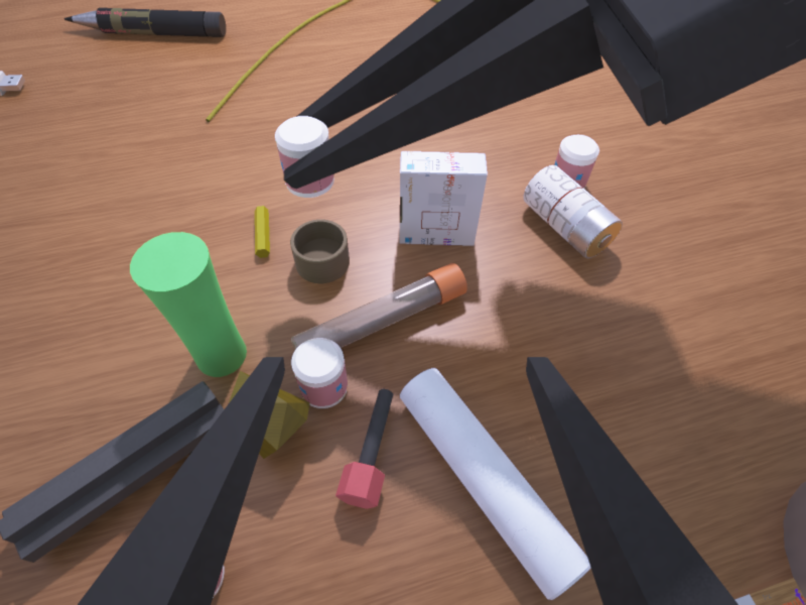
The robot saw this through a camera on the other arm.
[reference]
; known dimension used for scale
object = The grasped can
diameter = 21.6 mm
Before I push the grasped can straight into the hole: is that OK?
Yes. It's lined up and straight, so push it straight in.
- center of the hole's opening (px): [318, 239]
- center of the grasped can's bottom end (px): [310, 183]
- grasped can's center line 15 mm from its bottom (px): [305, 157]
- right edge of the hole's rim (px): [343, 235]
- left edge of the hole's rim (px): [294, 243]
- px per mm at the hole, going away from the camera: 1.5
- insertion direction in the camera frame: [-0.01, 0.57, 0.82]
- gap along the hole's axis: 39 mm
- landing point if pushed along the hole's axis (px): [320, 240]
